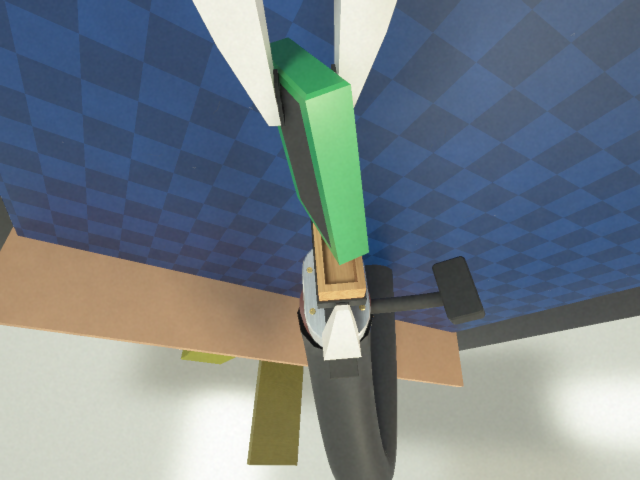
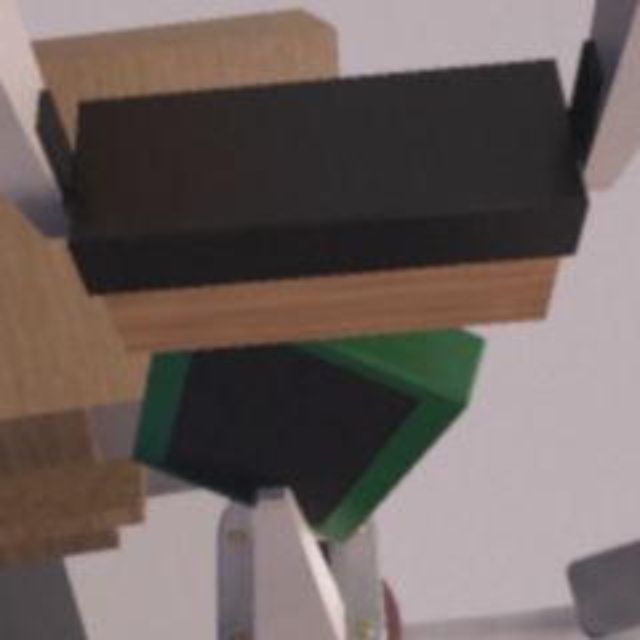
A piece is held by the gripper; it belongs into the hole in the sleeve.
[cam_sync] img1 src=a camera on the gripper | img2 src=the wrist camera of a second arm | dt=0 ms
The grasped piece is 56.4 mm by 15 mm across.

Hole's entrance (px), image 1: (335, 232)
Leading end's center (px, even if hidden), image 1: (330, 223)
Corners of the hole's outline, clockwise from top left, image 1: (316, 188), (345, 186), (357, 281), (325, 284)
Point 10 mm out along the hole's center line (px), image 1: (336, 223)
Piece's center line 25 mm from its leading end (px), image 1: (321, 185)
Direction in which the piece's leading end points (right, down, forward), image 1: [0.17, 0.67, 0.72]
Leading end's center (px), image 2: (334, 306)
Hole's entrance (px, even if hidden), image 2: (330, 276)
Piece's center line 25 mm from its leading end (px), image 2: (300, 374)
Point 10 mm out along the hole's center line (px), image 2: (332, 315)
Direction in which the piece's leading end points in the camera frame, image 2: [0.26, -0.32, -0.91]
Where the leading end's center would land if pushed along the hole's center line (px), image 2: (331, 261)
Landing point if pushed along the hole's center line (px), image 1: (330, 233)
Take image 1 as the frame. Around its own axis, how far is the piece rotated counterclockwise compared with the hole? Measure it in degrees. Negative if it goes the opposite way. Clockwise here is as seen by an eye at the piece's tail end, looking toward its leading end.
20
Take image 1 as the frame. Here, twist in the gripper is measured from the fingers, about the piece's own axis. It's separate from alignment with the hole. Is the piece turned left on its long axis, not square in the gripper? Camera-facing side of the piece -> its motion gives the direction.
No
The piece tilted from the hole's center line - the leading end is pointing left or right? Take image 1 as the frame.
Right
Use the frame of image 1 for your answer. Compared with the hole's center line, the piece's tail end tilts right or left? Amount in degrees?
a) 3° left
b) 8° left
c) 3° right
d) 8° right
b
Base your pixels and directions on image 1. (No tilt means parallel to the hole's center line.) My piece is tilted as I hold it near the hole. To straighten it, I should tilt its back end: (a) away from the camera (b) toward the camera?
b
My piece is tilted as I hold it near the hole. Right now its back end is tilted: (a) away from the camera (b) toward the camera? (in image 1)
a
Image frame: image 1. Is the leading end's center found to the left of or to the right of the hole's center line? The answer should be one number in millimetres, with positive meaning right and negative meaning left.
-3.1
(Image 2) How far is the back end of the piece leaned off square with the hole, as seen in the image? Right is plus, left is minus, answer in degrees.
-18°
